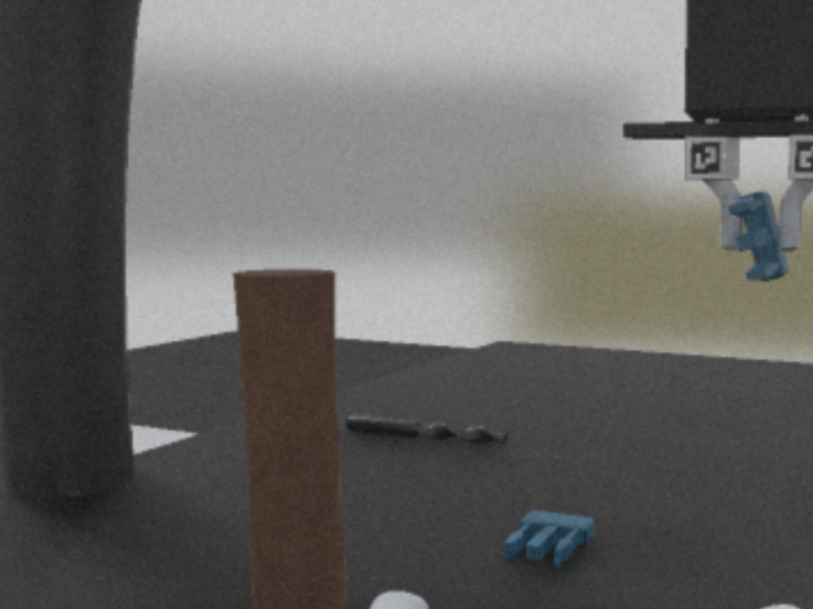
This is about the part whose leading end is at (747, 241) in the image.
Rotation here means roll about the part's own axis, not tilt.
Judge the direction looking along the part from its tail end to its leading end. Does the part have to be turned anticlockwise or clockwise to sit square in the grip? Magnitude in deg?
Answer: anticlockwise, 17°

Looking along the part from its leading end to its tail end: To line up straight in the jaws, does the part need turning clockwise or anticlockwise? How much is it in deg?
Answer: clockwise, 17°
